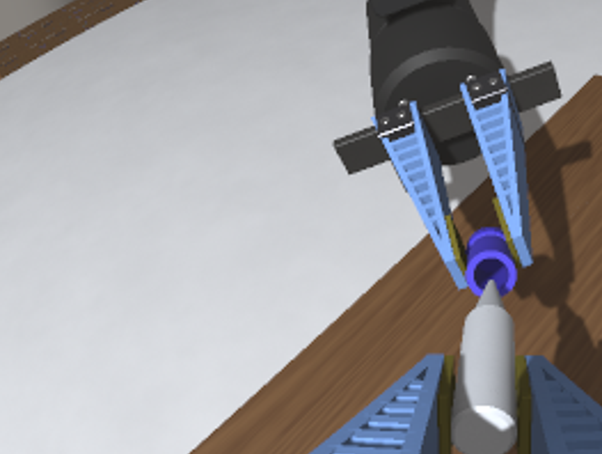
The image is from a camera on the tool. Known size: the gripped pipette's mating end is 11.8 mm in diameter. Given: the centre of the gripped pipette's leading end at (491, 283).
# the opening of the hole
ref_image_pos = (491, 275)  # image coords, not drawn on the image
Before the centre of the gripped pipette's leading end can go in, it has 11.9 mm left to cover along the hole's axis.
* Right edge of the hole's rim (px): (509, 275)
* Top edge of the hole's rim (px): (491, 257)
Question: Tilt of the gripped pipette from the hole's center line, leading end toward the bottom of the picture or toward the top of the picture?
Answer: Up
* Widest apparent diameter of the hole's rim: 36 px
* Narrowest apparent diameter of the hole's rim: 34 px
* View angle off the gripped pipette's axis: 22°
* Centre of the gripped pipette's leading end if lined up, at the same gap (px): (491, 283)
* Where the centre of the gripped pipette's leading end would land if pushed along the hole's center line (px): (491, 275)
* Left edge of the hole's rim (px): (473, 275)
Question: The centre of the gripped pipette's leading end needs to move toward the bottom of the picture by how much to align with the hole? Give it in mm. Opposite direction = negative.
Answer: 0.0
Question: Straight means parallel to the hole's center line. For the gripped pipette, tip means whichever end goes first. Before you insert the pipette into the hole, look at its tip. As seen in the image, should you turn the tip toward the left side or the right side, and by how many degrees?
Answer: The left side, 2 degrees
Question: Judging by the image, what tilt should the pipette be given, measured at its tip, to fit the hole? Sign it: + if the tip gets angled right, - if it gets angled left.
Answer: -2°
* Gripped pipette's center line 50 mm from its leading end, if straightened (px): (493, 330)
